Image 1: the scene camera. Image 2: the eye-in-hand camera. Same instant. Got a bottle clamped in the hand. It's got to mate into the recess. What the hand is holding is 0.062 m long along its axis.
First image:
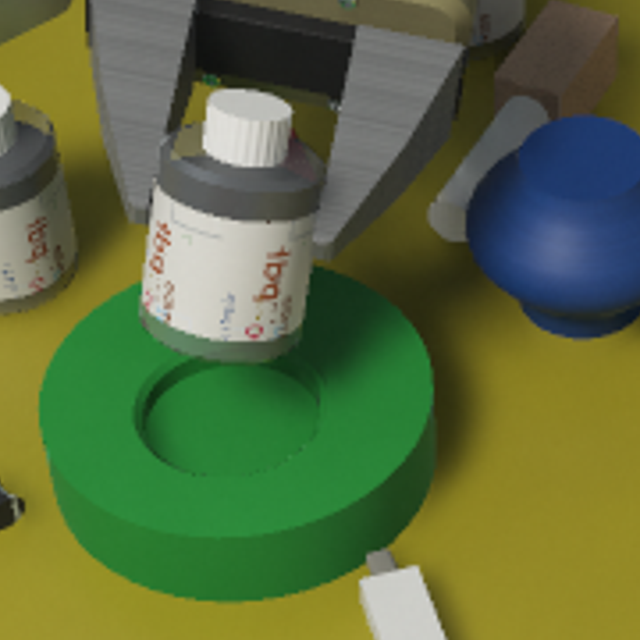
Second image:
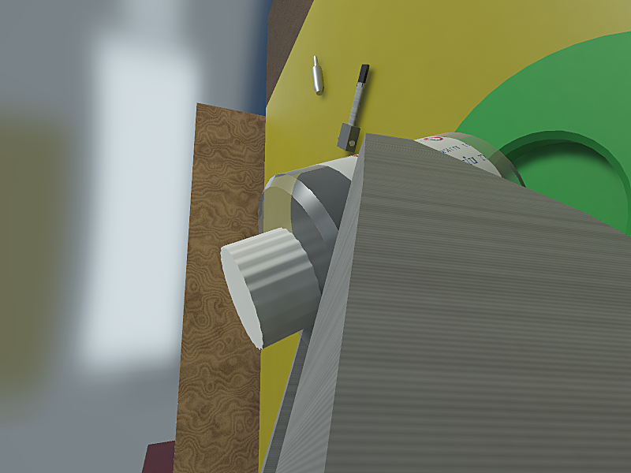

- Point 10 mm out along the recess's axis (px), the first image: [226, 379]
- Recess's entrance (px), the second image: [525, 218]
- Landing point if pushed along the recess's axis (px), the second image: [526, 218]
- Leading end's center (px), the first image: [219, 330]
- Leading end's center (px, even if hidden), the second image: [456, 210]
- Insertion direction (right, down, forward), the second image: [0.93, 0.06, 0.37]
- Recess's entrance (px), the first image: [230, 406]
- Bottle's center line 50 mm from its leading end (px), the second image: [294, 276]

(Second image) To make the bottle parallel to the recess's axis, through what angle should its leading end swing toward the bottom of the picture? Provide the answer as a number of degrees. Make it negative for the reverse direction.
+20

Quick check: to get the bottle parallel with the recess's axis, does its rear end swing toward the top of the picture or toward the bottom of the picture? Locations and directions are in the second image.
Up

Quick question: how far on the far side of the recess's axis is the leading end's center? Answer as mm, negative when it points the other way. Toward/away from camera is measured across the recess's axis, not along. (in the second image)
-0.3
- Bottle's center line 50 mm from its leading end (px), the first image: [244, 149]
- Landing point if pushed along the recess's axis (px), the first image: [229, 406]

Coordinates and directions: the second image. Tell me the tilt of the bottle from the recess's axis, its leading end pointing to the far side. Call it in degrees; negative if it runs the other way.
+8
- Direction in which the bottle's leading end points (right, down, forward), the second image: [0.85, -0.31, 0.43]

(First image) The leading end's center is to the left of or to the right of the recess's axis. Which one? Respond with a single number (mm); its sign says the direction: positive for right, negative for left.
-0.2
